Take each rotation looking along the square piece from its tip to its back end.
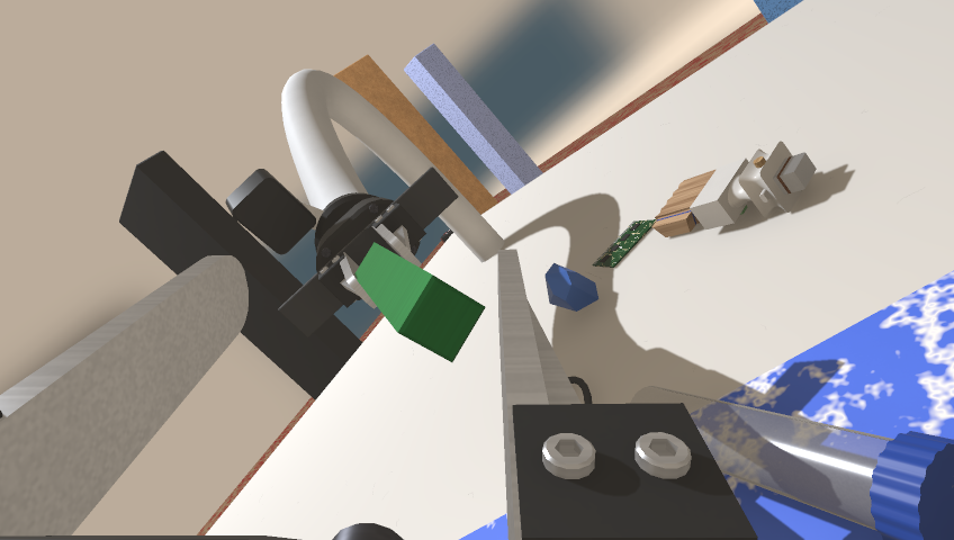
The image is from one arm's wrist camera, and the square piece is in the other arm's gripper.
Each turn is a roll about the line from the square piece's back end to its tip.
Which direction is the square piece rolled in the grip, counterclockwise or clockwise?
Counterclockwise
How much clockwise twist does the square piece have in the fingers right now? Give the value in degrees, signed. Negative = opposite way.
-15
